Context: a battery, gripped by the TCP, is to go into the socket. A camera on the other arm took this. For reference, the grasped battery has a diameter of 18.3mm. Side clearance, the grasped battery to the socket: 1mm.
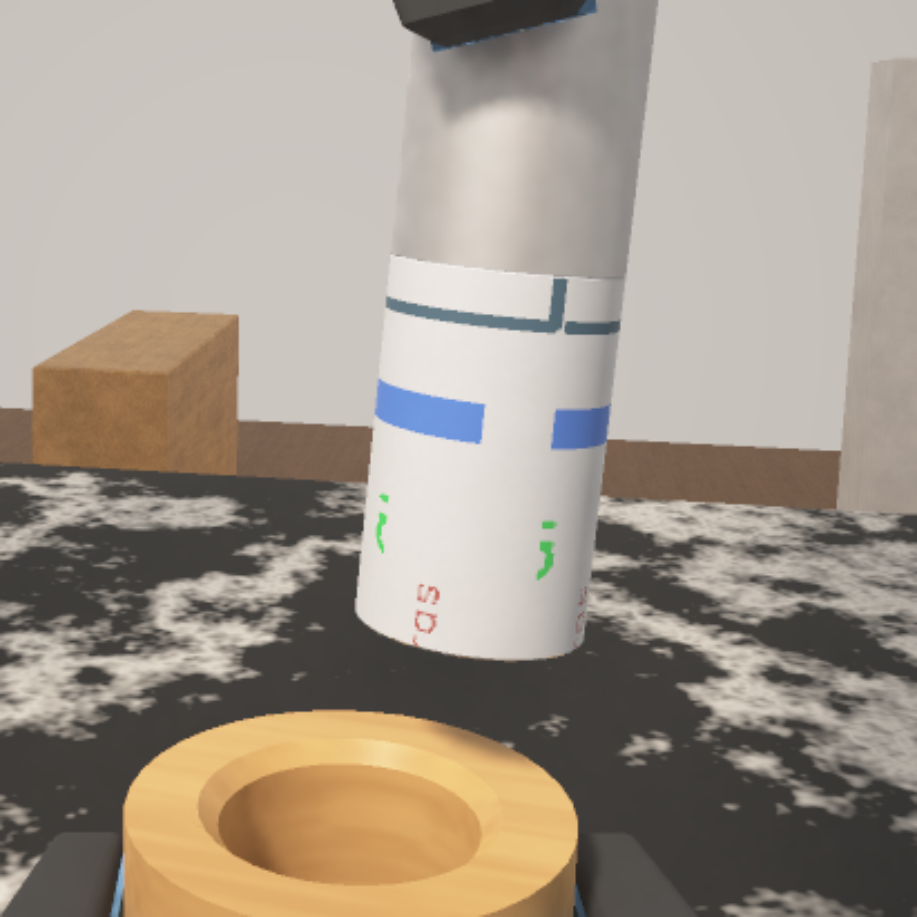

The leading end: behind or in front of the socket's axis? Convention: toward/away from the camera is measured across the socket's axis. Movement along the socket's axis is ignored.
Behind
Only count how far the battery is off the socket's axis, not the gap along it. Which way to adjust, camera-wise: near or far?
Near.
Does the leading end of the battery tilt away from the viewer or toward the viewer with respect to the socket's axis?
Toward
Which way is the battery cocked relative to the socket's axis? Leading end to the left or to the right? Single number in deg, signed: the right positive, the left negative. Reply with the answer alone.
-4.0
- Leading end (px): (468, 624)
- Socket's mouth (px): (349, 804)
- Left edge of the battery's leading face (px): (355, 611)
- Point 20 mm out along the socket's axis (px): (356, 554)
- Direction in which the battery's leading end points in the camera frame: [-0.09, 0.99, 0.11]
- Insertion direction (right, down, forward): [-0.02, 0.99, 0.16]
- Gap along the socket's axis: 12 mm
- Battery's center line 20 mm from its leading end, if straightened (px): (477, 380)
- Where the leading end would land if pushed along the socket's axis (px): (462, 765)
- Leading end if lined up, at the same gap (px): (353, 655)
